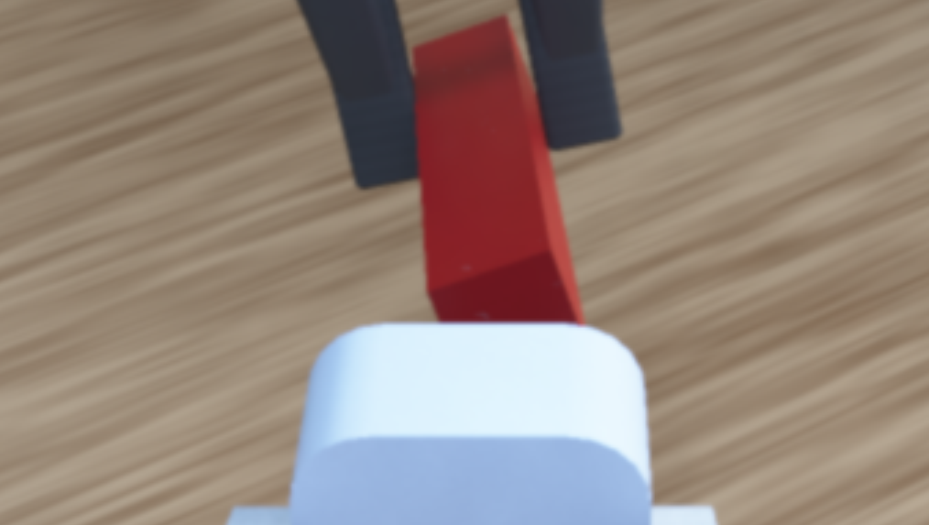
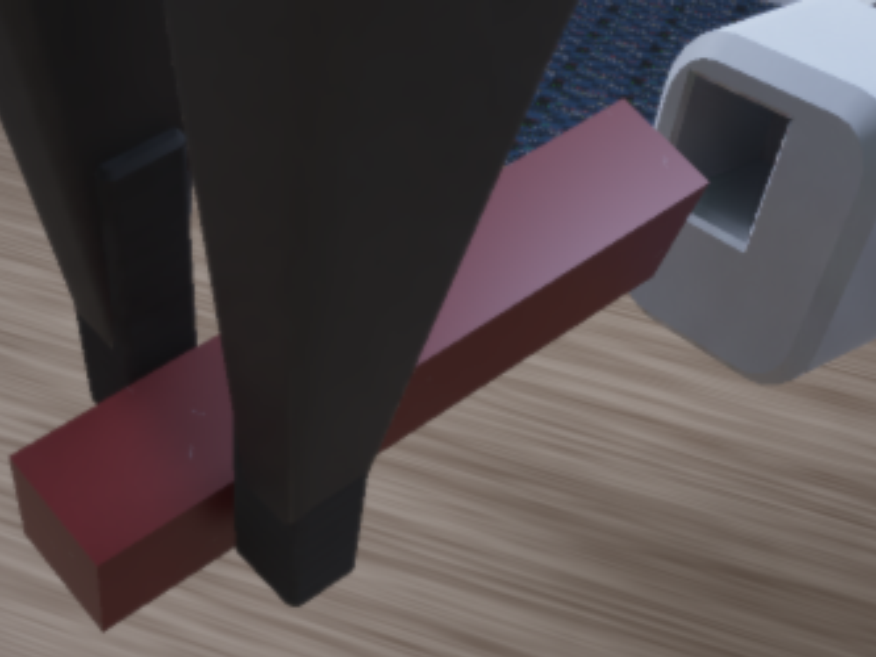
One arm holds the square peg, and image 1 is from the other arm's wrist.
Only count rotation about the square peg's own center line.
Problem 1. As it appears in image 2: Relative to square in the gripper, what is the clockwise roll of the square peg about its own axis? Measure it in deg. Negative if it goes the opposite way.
8
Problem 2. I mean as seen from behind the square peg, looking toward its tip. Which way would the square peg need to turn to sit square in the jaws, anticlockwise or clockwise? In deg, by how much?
8 degrees anticlockwise
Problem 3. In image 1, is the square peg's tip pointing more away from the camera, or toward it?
Toward
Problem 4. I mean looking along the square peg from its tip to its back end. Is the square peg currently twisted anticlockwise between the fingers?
Yes
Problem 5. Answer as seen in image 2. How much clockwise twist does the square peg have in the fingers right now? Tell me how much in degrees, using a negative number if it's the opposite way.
8
